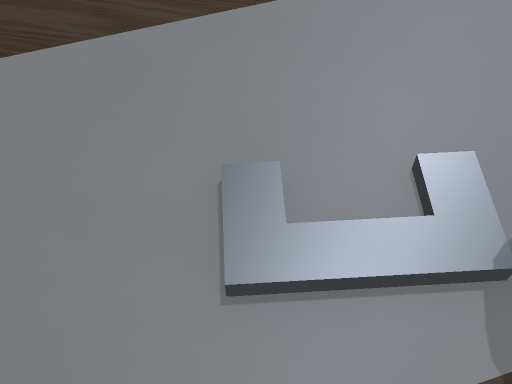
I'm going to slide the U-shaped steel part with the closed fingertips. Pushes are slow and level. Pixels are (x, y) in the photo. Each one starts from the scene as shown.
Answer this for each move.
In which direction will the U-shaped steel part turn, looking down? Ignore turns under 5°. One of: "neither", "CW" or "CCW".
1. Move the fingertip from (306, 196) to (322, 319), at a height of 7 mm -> CCW
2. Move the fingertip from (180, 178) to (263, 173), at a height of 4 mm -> CW
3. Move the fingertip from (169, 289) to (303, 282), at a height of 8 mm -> CCW
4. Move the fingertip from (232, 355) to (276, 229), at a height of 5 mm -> CW
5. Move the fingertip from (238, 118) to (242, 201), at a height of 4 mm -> CCW
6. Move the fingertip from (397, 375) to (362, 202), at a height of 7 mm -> CCW
